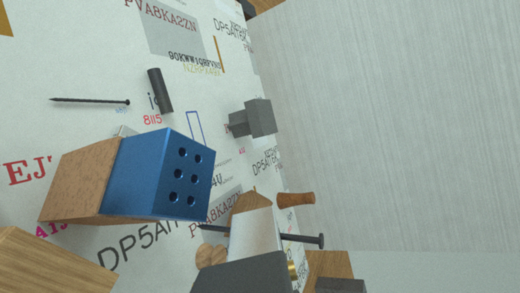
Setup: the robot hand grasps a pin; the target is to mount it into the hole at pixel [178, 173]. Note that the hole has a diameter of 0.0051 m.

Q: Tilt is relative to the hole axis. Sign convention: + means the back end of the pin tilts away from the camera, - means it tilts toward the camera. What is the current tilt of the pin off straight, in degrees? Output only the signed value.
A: +4.2

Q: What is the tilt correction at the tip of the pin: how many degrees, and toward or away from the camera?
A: 4.2° away from the camera

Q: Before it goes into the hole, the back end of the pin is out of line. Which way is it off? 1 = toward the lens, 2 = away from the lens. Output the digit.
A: 2

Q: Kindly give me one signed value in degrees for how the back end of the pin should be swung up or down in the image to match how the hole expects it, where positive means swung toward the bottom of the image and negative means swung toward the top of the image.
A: -3.3°

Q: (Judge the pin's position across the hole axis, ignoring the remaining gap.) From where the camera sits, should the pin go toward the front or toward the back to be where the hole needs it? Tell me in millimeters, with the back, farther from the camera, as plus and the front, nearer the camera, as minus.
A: -7.5 mm

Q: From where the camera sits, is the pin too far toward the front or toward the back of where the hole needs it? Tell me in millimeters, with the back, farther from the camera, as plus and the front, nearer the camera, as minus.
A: +7.5 mm

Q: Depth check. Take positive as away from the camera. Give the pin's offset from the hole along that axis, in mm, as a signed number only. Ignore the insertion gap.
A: +7.5

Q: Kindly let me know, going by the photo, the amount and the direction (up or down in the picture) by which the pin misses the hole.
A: Down, 26.0 mm
